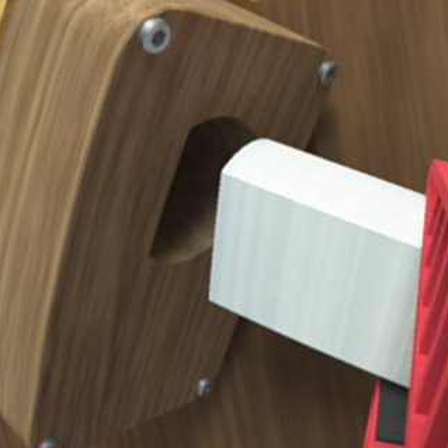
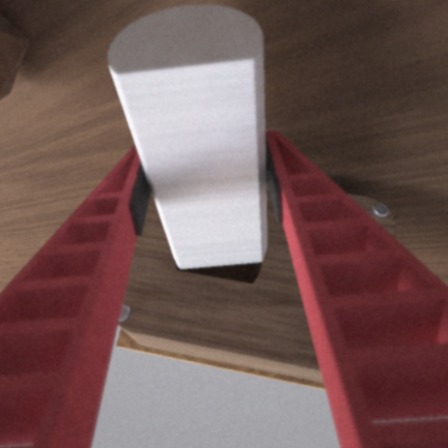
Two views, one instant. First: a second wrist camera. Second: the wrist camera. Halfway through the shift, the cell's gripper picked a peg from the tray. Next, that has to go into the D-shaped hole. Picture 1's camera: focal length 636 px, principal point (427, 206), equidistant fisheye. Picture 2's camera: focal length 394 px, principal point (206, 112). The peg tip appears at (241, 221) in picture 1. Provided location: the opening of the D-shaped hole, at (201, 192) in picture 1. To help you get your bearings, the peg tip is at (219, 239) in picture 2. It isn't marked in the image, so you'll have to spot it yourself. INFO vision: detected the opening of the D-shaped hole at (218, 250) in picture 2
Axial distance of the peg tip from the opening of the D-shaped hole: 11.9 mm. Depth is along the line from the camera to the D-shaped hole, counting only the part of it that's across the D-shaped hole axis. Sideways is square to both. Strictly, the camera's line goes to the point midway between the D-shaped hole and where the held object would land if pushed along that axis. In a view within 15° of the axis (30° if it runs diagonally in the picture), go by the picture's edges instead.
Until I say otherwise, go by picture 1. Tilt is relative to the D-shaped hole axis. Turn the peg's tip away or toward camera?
away
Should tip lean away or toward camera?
away
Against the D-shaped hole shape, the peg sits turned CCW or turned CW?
CCW
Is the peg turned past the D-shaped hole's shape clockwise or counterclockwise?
counterclockwise
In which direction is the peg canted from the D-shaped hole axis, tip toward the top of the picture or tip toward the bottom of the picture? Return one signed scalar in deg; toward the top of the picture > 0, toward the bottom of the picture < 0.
-11
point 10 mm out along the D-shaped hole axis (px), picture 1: (234, 216)
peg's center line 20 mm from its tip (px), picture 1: (333, 258)
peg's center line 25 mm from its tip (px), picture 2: (211, 197)
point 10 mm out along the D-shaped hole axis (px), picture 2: (219, 241)
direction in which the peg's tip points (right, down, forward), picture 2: [0.11, 0.74, 0.67]
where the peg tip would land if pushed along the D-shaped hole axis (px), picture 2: (218, 250)
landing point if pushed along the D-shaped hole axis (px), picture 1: (201, 192)
